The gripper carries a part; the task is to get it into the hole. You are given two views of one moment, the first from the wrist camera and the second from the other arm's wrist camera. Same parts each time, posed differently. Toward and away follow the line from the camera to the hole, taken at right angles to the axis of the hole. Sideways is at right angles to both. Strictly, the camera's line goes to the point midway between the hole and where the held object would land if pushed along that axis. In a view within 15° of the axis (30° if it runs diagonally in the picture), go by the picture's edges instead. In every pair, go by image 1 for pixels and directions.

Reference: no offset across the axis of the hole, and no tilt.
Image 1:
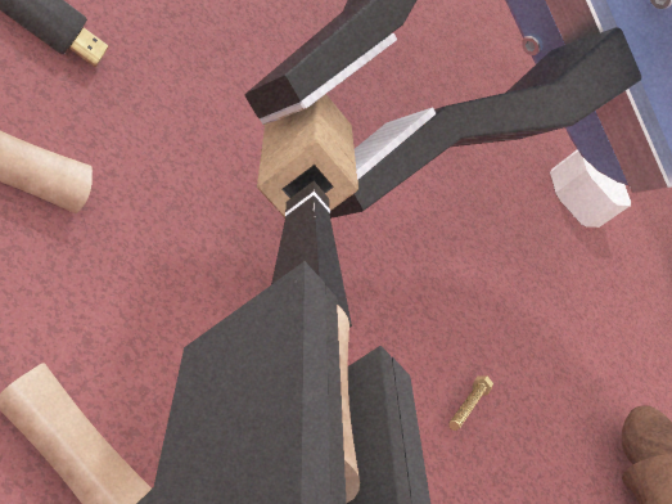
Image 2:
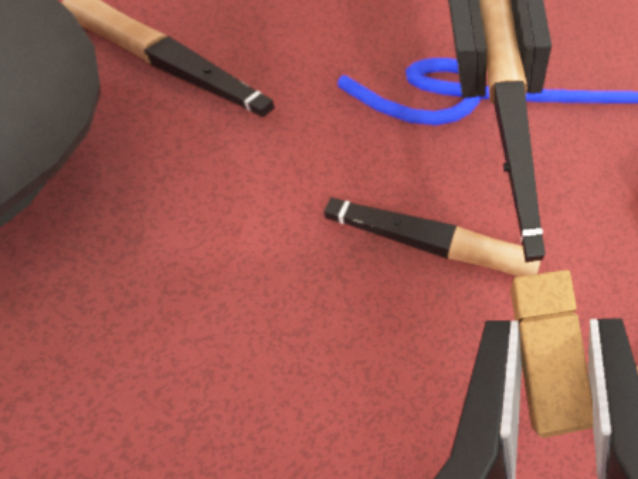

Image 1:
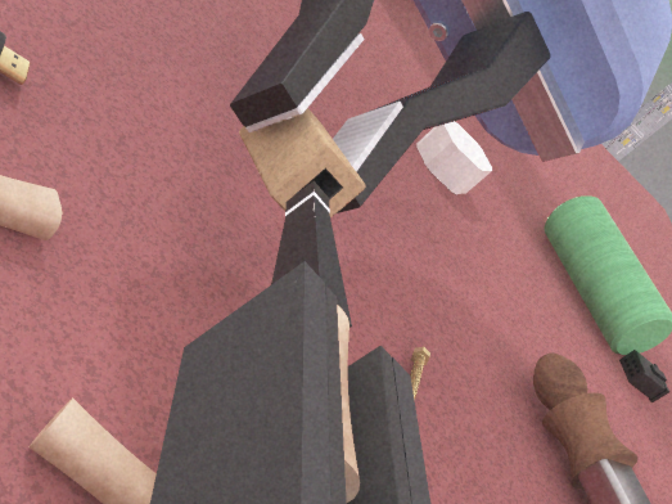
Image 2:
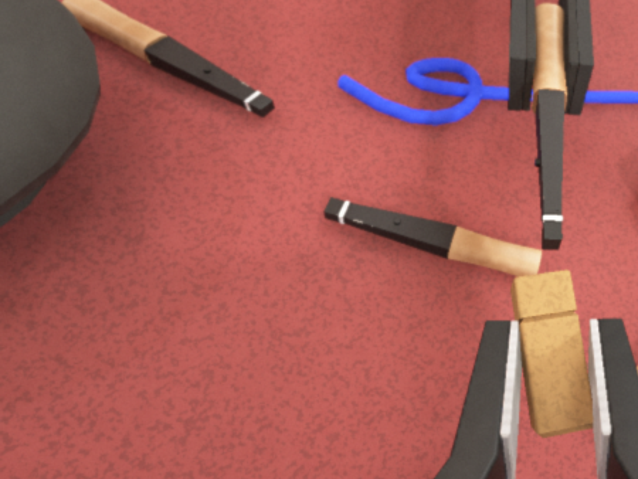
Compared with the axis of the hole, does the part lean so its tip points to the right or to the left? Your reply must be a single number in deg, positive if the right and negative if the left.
12.0
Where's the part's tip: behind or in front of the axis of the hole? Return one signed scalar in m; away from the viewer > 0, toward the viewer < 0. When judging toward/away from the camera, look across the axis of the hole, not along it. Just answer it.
-0.0038
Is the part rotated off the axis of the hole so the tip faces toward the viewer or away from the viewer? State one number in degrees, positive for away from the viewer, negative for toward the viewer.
7.9
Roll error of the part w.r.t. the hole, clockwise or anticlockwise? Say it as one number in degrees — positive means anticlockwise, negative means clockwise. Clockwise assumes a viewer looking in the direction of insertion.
0.0
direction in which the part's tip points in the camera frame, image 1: [0.01, -0.54, 0.84]
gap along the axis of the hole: 0.0071 m
